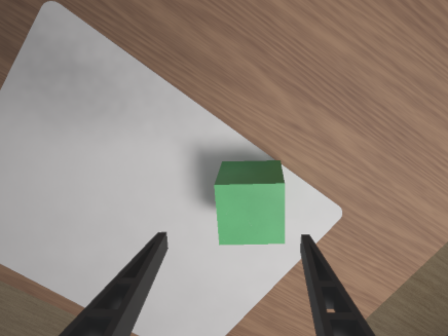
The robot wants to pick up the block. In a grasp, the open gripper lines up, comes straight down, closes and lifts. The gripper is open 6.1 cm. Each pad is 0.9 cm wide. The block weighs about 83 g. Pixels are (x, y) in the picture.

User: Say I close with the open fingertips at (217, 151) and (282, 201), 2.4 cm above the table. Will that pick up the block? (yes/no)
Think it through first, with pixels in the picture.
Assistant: Way in: a finger hits the block at (284, 220).
Answer: no
